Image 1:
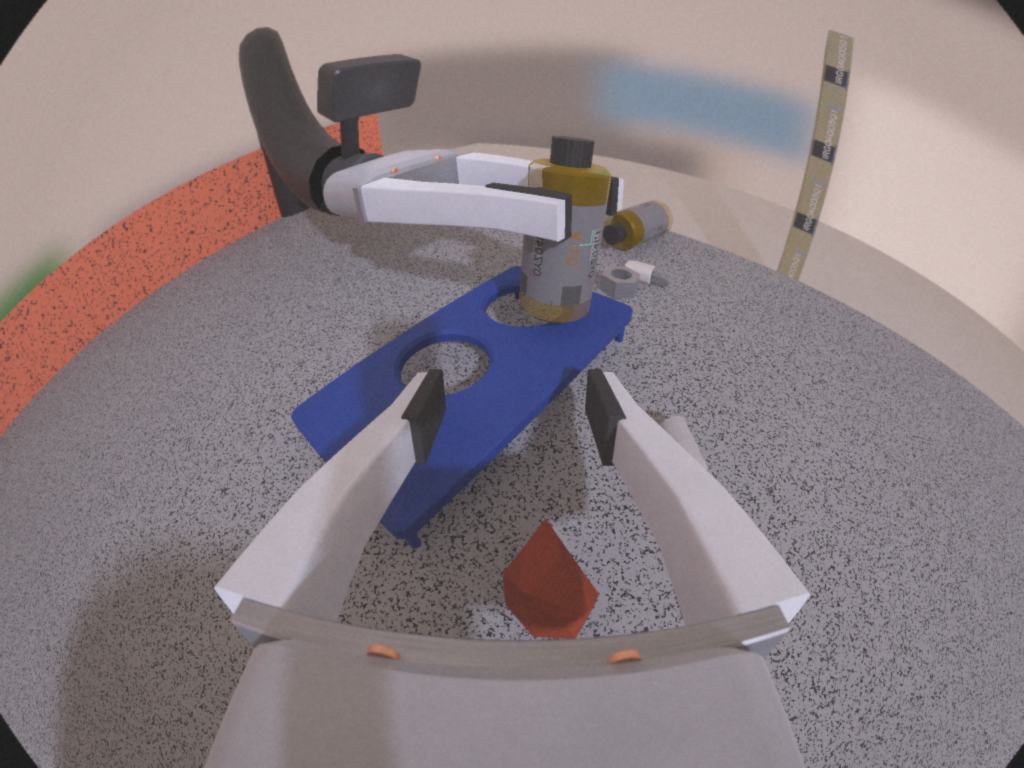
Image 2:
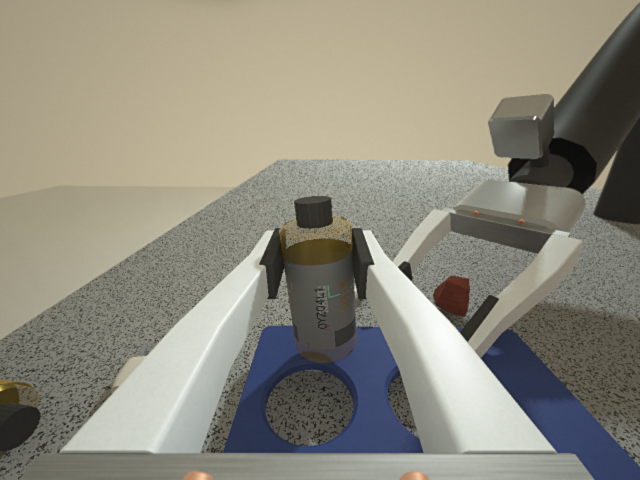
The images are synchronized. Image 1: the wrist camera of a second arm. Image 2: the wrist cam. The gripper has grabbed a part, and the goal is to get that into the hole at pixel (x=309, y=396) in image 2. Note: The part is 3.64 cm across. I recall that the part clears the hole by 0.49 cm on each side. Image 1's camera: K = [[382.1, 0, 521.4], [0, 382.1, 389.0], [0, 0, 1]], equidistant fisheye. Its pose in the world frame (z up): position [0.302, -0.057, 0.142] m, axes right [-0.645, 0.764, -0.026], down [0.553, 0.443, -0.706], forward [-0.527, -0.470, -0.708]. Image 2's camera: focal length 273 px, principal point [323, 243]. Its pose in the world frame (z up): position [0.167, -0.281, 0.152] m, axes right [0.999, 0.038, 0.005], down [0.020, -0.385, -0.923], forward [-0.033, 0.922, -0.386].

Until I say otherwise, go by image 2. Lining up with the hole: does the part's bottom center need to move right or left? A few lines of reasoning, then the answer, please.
Bottom at [326, 342], hole at [309, 396]
Gap along the axis ≈ 11.4 mm
Pushed straight in, it lands at [326, 356]
Its miss has a component of 16.3 px right
Scale that way ≈ 1.77 px/mm
Offset = 16.3 / 1.77 = 9.2 mm
Answer: Left
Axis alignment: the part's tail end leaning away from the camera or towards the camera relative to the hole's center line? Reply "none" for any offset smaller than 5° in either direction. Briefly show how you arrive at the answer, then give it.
If it were straight, the part would be seen about 47° from end-on
It's seen about 50° from end-on
Its tail end leans 50 - 47 = 3° away from the camera, so its bottom points towards the camera
Answer: none
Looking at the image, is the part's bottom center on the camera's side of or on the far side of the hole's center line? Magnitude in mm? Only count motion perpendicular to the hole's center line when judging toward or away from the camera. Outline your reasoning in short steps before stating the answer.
Image 2: bottom at [326, 342], hole at [309, 396]
Image 1: bottom at [554, 306], hole at [524, 301]
Let g be the gap along the axis, d the offset away from image 2's camera, and s the offset to the right in image 2
s ≈ 9.2 mm
In image 2 it looks 27.4 mm out along the axis: 0.62 g + 0.79 d - 0.04 s = 27.4
In image 1 it looks -2.7 mm out along the axis: 0.85 g - 0.32 d - 0.42 s = -2.7
Solving: g = 11.3 mm, d = 26.3 mm
Answer: Far side, 26.3 mm
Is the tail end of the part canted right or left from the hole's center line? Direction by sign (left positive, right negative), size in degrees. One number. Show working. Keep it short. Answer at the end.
Bottom at [326, 342]
50 mm back along its center line: [319, 266]
If it were straight, that would be at [327, 267]
The difference has a component of 8.2 px left
At about 1.9 px/mm, that's 8.2 / 1.9 = 4.3 mm
Its tail end leans asin(4.3 / 50) = 5° that way, so its bottom points right
Answer: 5
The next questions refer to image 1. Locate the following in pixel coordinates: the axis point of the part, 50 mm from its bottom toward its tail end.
[565, 214]
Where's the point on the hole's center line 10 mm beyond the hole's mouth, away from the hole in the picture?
[524, 287]
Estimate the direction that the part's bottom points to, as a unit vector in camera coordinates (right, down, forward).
[-0.06, 0.74, 0.68]
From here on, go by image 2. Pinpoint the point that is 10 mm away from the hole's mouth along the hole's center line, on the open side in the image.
[309, 382]
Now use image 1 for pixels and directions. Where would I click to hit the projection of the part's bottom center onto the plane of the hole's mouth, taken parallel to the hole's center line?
[553, 324]
